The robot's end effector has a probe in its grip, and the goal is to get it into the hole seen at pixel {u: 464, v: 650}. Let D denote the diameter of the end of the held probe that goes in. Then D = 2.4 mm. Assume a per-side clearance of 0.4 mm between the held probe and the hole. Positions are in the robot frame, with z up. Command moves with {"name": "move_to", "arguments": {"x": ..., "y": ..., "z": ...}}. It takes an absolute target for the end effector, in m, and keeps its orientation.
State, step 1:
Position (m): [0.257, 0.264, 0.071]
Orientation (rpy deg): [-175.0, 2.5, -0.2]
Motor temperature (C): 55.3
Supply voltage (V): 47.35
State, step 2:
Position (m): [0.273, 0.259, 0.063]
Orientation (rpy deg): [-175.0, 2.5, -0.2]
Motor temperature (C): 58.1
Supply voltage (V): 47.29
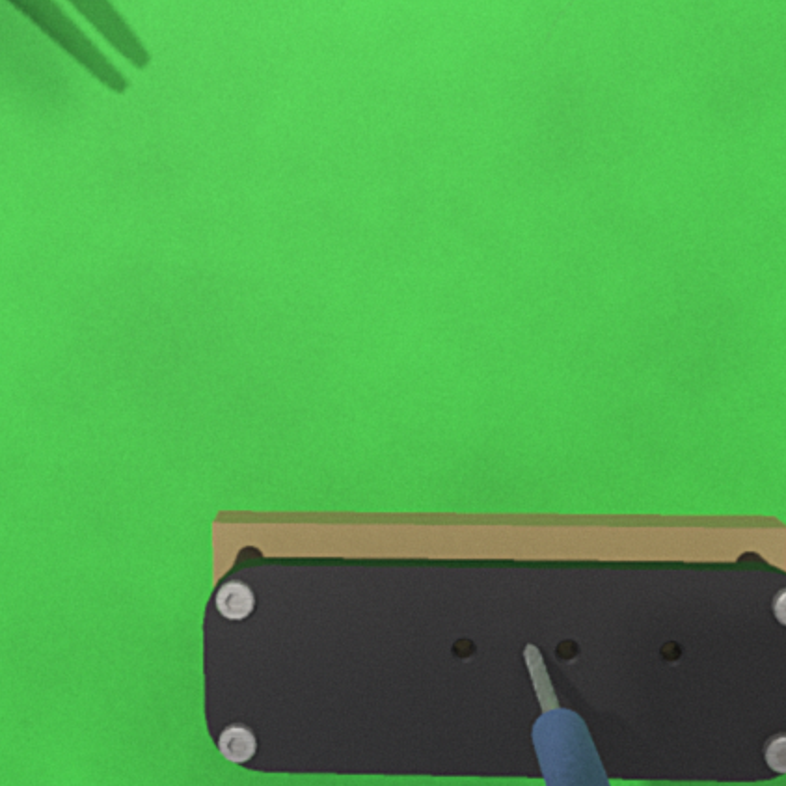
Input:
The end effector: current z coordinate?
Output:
0.063
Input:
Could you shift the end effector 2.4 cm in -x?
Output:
{"name": "move_to", "arguments": {"x": 0.249, "y": 0.259, "z": 0.063}}
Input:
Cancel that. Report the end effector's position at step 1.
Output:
[0.257, 0.264, 0.071]
